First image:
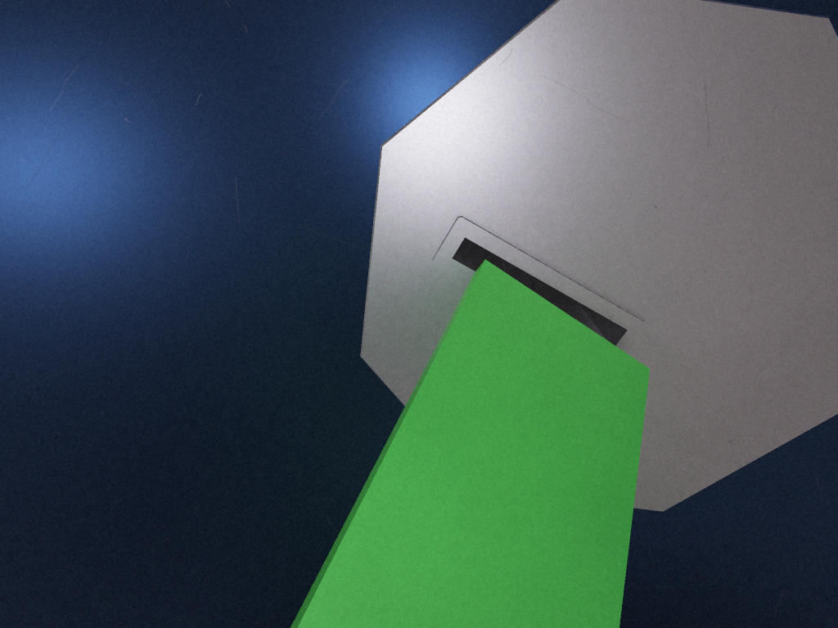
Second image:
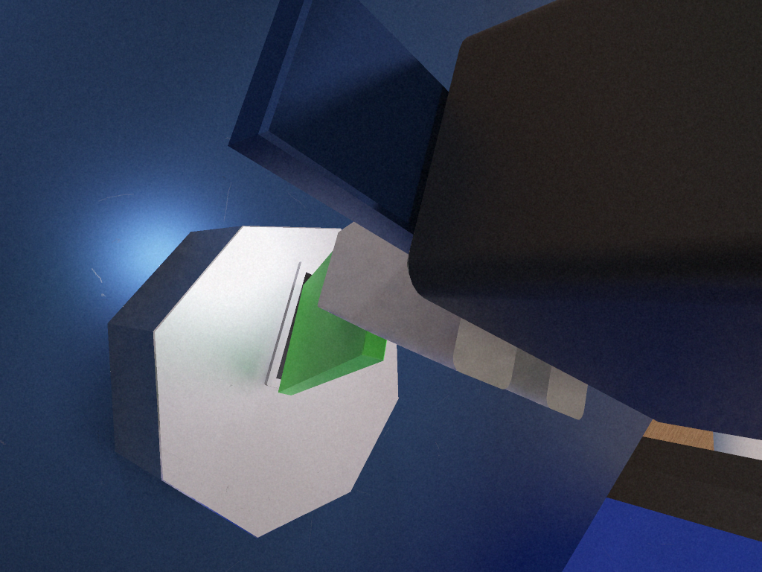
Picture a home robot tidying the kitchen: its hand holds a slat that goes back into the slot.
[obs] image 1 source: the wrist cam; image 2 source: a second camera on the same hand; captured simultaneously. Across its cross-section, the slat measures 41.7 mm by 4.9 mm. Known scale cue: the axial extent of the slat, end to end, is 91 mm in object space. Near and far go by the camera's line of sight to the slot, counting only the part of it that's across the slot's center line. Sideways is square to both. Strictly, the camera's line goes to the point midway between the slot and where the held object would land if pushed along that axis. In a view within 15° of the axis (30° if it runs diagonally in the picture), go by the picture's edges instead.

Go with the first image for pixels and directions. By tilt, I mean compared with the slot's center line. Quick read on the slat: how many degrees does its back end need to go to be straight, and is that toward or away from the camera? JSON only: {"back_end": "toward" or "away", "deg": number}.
{"back_end": "toward", "deg": 6}
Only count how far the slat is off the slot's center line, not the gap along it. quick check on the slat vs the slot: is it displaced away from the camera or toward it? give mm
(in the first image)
away from the camera, 5.4 mm
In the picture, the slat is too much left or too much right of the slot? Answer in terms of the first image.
Too much right
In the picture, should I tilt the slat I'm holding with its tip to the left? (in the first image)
Yes
